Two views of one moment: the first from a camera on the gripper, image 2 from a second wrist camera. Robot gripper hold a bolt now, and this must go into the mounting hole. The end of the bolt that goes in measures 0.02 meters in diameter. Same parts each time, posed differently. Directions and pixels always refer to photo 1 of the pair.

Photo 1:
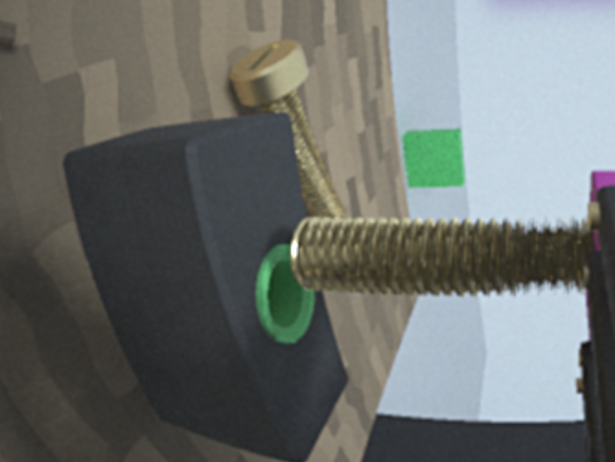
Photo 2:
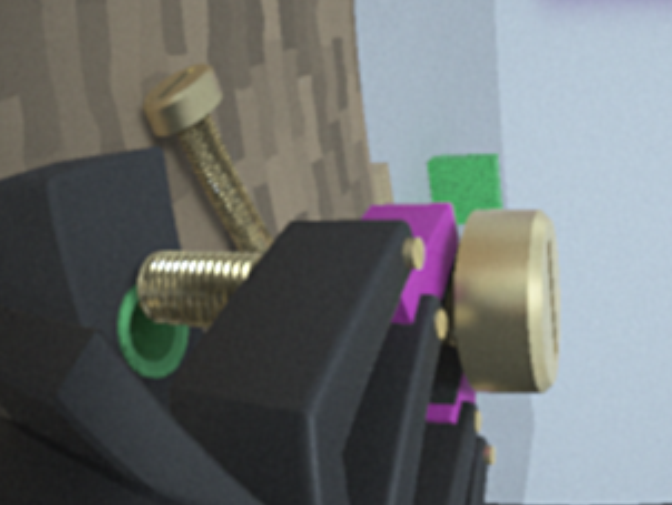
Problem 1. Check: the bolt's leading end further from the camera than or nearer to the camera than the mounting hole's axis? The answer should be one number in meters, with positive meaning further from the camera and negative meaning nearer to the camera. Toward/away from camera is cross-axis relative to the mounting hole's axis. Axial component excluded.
-0.0097
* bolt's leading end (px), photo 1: [308, 253]
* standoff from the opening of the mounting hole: 0.0120 m

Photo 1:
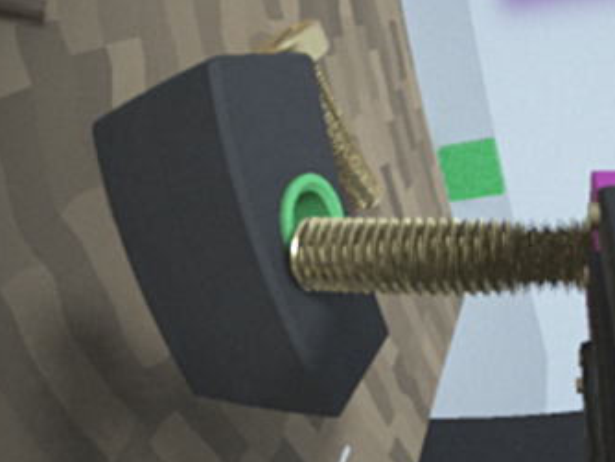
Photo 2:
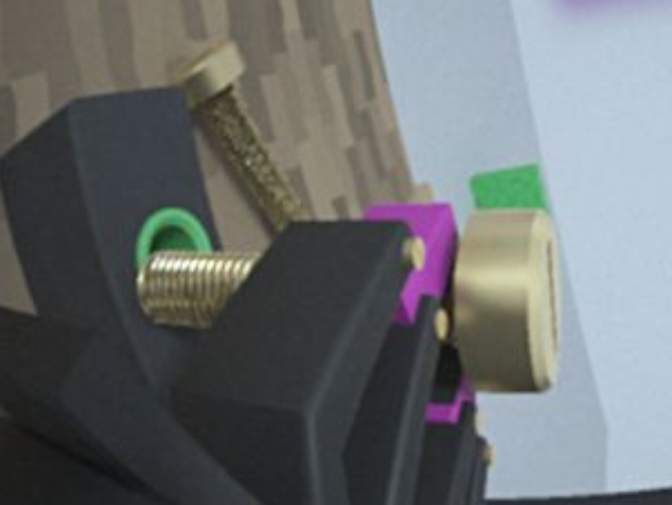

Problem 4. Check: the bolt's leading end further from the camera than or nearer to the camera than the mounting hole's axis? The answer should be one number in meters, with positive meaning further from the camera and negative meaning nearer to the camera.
-0.0091
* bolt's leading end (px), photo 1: [308, 253]
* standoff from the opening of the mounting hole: 0.0016 m

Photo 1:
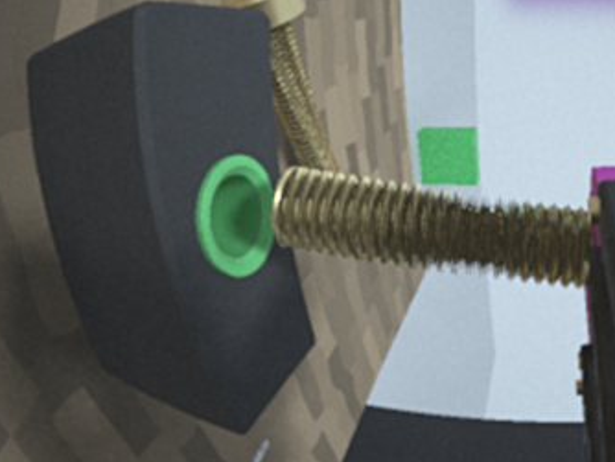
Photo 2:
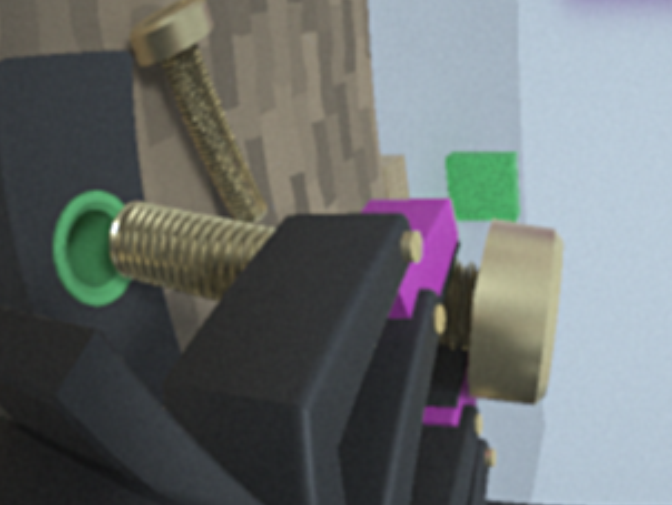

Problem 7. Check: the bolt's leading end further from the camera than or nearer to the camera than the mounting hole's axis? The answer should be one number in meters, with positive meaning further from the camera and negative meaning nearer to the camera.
0.0039
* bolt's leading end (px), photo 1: [288, 205]
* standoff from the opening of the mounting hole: 0.0118 m

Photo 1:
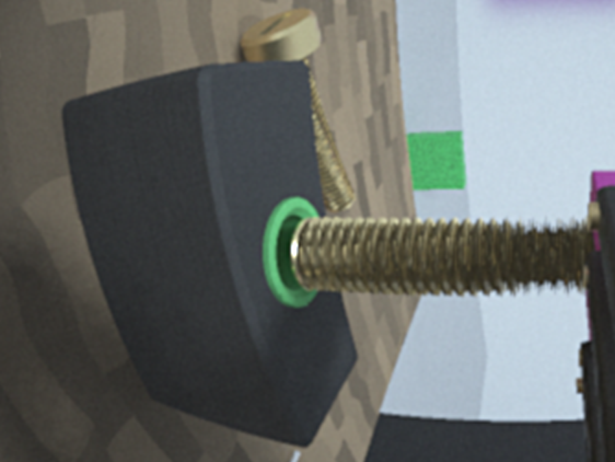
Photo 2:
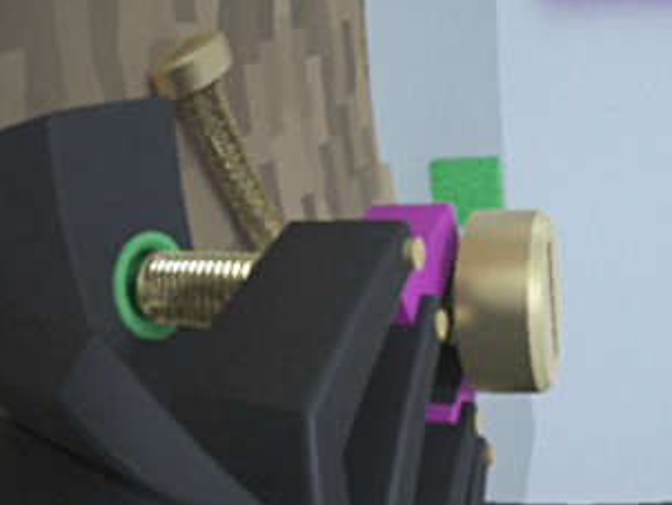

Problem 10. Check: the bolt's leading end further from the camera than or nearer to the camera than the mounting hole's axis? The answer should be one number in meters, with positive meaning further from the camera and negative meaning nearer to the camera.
0.0000
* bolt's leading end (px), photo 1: [308, 253]
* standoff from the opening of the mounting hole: 0.0026 m

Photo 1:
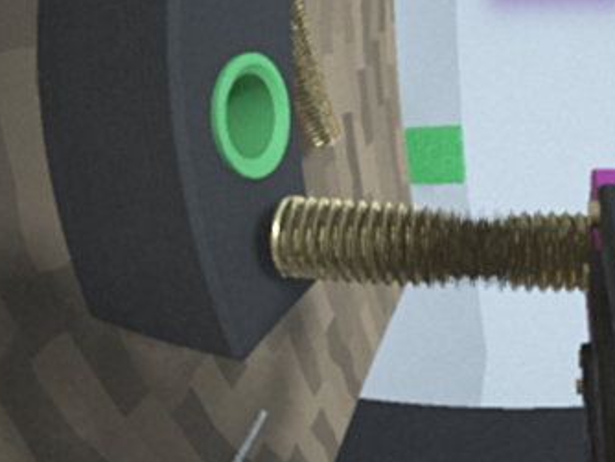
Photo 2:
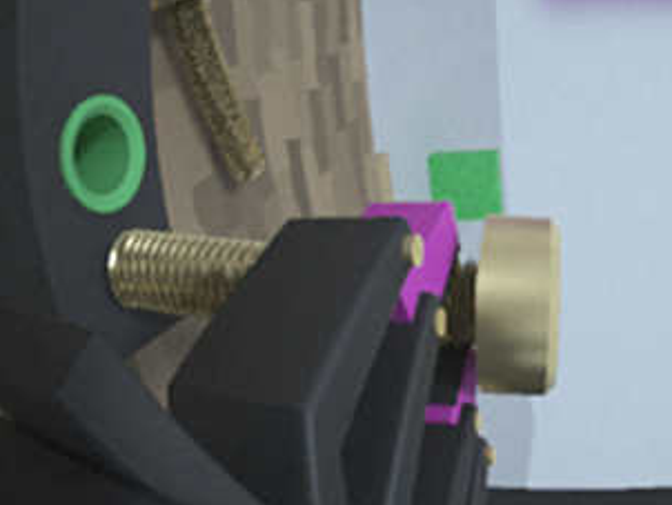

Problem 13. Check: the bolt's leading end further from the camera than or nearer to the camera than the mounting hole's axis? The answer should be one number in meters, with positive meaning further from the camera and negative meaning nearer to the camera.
0.0043
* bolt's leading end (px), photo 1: [287, 235]
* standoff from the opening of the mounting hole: 0.0054 m
